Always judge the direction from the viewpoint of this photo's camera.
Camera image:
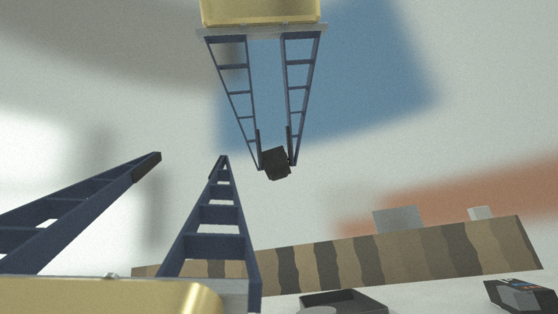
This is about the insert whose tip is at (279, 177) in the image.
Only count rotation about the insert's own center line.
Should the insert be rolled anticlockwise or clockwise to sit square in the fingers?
clockwise
